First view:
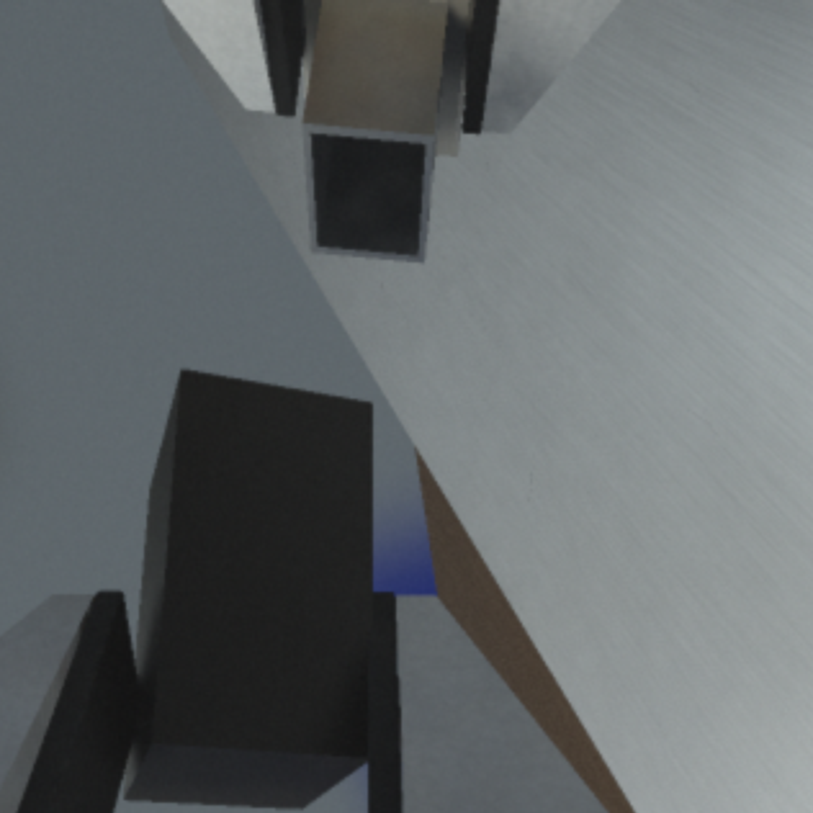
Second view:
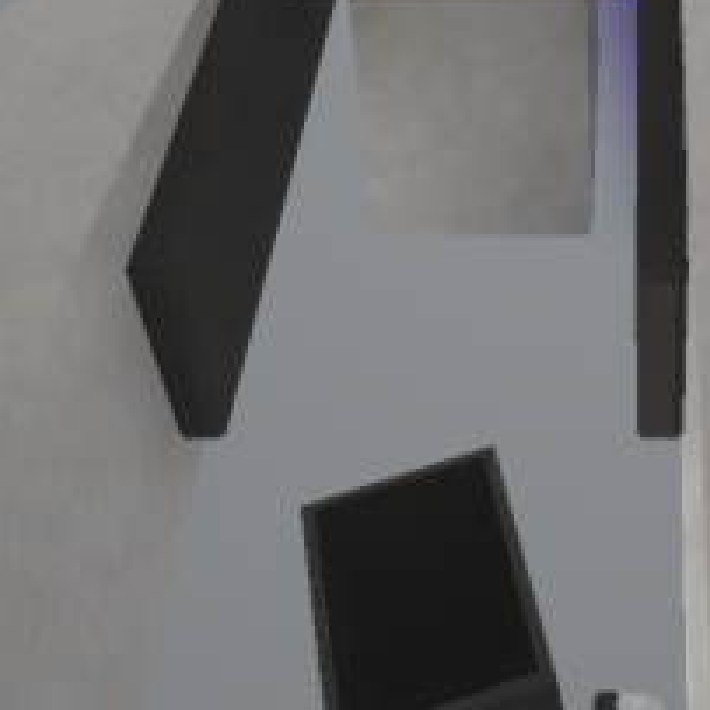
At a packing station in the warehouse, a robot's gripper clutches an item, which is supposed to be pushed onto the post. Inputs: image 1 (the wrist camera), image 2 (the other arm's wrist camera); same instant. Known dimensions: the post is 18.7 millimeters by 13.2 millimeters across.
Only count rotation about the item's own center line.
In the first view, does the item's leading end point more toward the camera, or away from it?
away

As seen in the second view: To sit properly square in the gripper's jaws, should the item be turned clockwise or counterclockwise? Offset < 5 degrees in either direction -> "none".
clockwise
